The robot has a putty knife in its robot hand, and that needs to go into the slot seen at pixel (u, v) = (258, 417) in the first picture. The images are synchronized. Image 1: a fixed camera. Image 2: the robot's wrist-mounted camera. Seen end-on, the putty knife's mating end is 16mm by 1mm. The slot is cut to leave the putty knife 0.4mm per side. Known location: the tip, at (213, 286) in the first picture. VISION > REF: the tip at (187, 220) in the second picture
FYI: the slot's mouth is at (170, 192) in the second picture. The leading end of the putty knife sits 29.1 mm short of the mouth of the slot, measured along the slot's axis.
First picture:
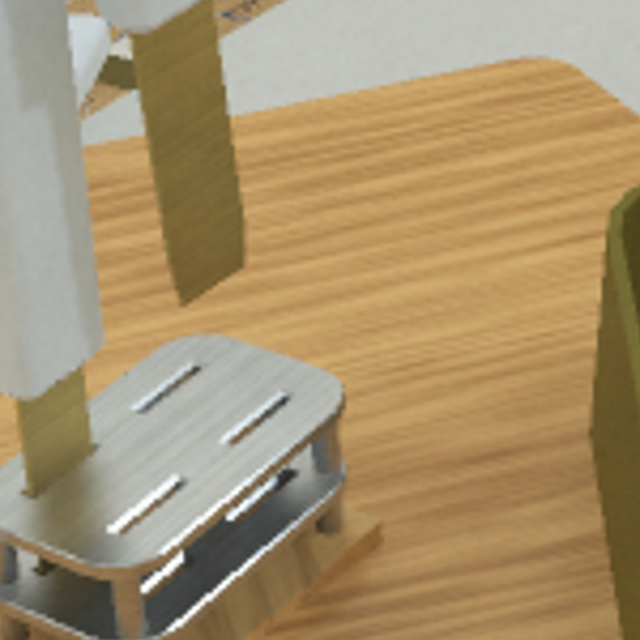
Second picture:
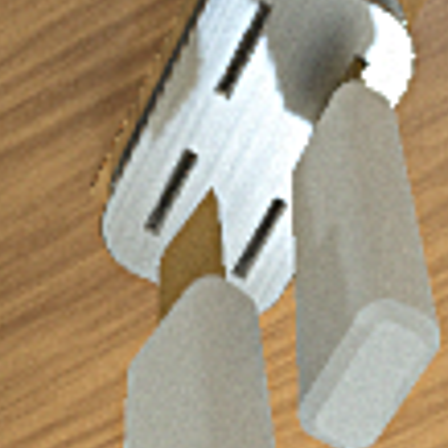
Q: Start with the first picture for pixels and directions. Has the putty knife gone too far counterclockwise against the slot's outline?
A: No
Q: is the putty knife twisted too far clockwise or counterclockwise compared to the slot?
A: clockwise
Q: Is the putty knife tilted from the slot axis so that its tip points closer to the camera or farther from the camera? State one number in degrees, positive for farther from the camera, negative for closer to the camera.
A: +2
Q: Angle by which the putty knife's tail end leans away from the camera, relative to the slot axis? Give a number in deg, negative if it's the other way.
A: -2
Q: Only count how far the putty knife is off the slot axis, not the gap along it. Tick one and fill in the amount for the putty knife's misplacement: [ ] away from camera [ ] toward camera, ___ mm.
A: Toward camera, 5.6 mm
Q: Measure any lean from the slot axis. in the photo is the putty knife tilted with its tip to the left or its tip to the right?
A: right
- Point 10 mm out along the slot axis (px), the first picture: (254, 366)
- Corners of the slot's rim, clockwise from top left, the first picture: (223, 440), (282, 392), (291, 395), (232, 443)
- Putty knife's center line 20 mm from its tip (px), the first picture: (195, 175)
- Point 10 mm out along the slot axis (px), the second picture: (167, 213)
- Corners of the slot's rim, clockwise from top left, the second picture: (186, 152), (195, 157), (155, 232), (147, 227)
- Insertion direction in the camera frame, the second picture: [0.02, -0.61, 0.79]
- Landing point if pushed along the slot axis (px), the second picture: (194, 158)
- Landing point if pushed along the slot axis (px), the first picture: (225, 439)
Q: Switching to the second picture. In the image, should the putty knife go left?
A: Yes
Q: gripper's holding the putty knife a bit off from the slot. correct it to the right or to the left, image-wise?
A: to the left
